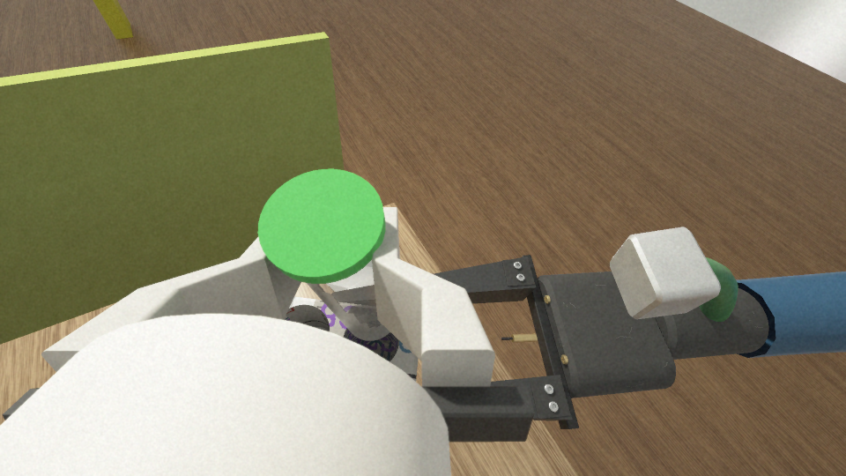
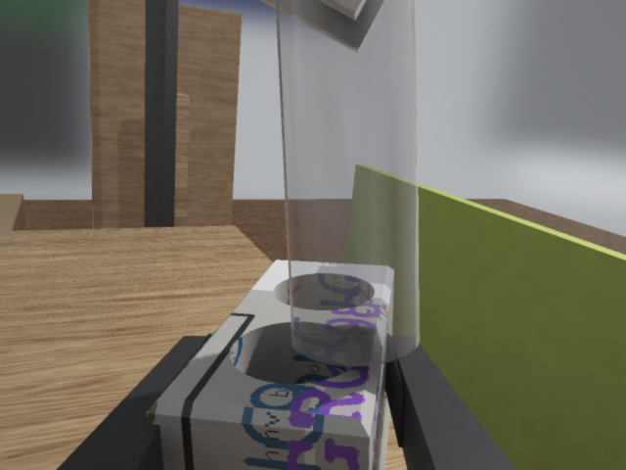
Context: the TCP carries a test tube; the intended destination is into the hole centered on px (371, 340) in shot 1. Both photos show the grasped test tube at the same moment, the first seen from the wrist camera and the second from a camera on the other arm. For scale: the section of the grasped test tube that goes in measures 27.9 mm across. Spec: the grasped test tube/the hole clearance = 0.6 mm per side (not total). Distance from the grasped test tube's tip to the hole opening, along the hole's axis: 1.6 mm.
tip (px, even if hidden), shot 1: [372, 314]
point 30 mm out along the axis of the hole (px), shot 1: [369, 324]
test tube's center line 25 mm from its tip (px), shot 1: [364, 300]
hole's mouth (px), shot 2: [295, 349]
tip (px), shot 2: [355, 343]
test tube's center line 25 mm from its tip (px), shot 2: [351, 231]
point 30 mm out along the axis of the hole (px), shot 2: [293, 218]
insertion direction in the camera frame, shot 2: [0.01, 0.96, 0.27]
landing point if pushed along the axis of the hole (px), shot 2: [355, 350]
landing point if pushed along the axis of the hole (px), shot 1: [372, 315]
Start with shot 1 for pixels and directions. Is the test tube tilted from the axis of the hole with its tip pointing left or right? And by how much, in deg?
6.4° right
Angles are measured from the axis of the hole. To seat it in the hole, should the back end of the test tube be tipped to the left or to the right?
right
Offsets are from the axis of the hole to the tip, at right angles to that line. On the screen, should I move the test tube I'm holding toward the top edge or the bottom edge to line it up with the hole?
bottom
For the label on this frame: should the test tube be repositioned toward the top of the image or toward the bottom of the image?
Bottom
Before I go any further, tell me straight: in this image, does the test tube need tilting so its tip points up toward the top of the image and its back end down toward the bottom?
No
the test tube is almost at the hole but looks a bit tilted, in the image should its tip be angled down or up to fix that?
its tip should be angled down.
